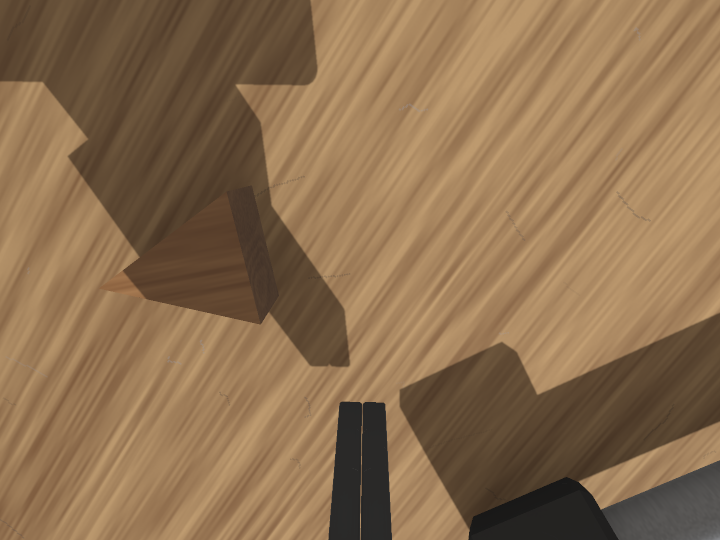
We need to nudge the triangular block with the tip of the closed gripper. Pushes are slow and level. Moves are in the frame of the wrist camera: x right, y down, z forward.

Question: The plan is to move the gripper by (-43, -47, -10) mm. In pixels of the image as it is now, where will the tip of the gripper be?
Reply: (218, 277)

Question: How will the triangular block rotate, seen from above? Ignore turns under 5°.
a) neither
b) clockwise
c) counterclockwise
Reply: c
